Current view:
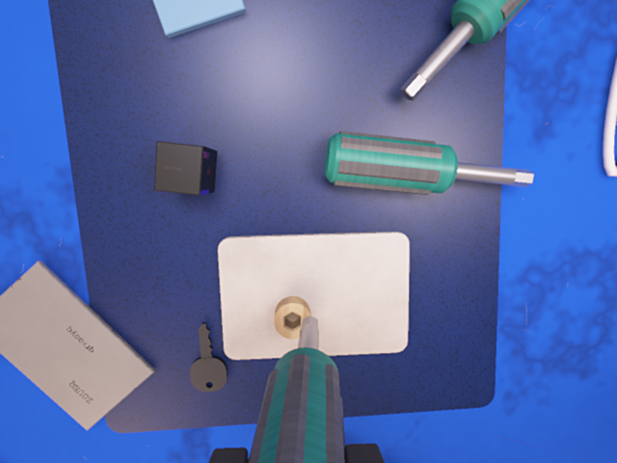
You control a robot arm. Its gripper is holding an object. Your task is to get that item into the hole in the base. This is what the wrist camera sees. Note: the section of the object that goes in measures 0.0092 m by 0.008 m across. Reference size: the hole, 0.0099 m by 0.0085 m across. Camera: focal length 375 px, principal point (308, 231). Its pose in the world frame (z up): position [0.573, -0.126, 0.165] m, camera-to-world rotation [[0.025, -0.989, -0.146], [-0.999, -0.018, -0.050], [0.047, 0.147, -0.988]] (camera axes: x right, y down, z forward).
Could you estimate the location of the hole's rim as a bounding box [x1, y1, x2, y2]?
[284, 313, 300, 329]
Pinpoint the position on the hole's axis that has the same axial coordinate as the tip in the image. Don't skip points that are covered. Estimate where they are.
(293, 330)
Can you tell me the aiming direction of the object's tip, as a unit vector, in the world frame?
[0.06, -0.09, -0.99]
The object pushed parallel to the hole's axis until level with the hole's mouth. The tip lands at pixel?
(309, 314)
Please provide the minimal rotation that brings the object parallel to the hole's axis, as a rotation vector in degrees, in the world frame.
[5, 4, 0]
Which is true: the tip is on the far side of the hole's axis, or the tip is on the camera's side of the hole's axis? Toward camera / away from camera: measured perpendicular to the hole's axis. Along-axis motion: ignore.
camera's side
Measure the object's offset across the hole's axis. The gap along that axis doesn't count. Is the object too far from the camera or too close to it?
Too close to the camera, by 3.0 mm.
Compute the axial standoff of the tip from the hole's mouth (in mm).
11.7
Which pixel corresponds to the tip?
(310, 323)
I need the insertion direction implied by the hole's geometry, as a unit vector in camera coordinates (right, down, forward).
[-0.05, -0.15, 0.99]
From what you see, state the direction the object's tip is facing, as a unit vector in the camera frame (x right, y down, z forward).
[0.04, -0.21, 0.98]
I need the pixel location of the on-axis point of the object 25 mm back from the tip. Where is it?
(308, 348)
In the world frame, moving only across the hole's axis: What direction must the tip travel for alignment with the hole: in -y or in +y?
+y
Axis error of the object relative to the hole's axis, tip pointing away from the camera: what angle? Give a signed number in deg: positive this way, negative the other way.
-3
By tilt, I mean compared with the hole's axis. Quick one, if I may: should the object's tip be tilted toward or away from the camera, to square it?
Away
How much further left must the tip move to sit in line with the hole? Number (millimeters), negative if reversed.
8.9
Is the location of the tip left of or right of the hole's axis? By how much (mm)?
8.9 mm right
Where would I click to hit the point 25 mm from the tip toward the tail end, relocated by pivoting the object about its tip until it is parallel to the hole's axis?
(313, 345)
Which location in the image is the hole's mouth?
(292, 321)
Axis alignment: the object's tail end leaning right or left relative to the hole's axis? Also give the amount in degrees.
5° left
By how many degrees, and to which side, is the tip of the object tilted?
5° to the right
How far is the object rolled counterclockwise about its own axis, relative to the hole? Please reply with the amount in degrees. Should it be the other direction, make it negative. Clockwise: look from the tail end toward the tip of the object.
-1
